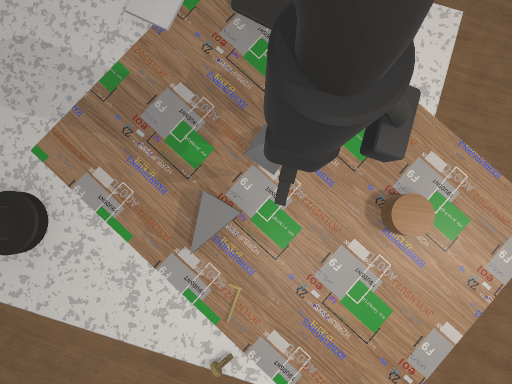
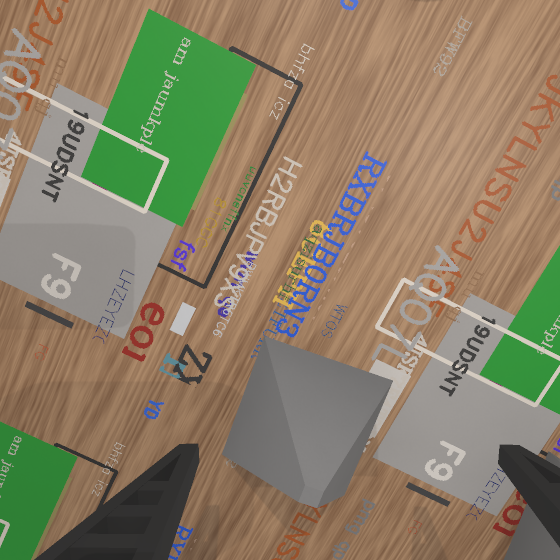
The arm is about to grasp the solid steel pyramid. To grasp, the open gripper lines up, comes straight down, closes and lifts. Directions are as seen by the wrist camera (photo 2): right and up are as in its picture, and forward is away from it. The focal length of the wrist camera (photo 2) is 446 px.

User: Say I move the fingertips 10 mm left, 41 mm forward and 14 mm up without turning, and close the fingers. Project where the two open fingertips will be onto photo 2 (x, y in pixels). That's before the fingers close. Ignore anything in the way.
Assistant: (191, 366) and (410, 366)

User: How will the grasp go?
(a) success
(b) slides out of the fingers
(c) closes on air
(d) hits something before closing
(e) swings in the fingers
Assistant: c

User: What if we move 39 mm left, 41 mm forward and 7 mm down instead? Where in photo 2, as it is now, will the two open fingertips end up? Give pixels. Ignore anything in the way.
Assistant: (106, 428) and (325, 429)

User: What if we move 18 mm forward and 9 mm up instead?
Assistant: (210, 399) and (467, 399)

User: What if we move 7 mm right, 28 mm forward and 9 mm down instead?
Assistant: (237, 448) and (478, 449)

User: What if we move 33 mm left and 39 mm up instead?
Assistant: (69, 302) and (367, 301)

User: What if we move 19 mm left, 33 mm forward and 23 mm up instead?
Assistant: (161, 343) and (392, 343)
